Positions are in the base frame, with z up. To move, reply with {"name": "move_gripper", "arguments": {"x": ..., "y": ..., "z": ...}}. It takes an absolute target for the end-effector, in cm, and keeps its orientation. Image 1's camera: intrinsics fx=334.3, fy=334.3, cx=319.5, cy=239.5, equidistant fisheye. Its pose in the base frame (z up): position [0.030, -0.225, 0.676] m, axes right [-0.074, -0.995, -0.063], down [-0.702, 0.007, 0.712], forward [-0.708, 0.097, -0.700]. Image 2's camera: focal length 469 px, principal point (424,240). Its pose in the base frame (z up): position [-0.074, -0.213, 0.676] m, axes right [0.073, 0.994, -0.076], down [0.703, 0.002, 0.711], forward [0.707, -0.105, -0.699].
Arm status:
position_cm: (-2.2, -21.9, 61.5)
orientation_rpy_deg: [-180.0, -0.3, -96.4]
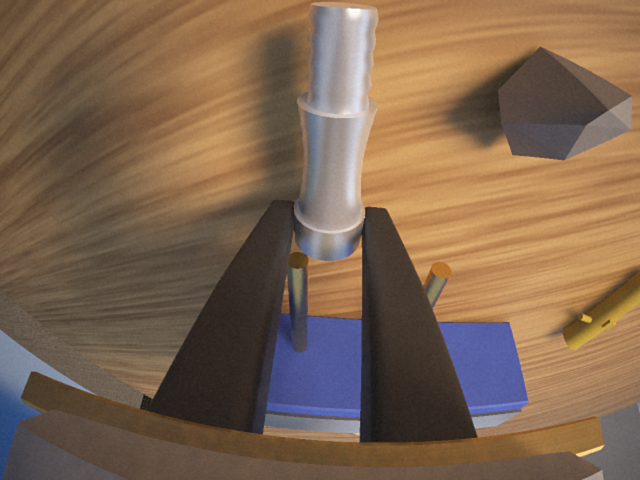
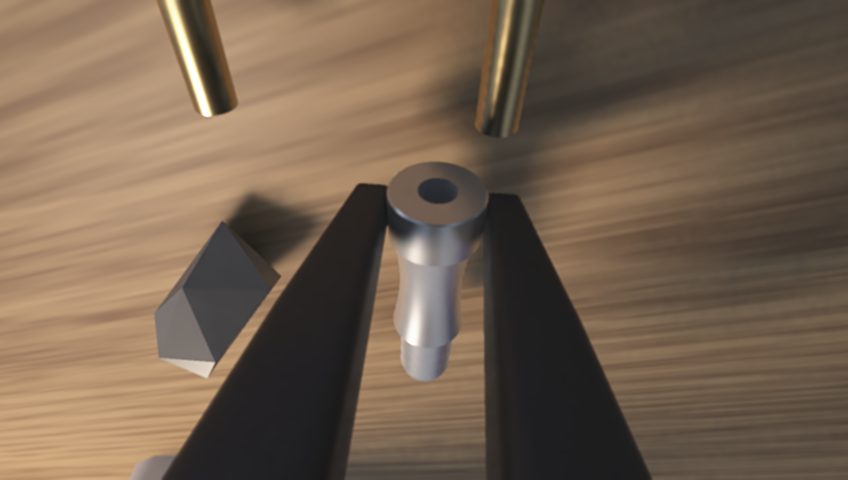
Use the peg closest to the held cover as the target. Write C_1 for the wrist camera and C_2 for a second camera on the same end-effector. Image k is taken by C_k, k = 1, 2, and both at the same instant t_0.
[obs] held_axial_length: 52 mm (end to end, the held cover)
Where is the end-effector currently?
(-2.2, -21.9, 61.5)
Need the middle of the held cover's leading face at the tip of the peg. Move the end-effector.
{"name": "move_gripper", "arguments": {"x": -3.2, "y": -21.0, "z": 61.3}}
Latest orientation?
[-180.0, -0.3, -96.4]
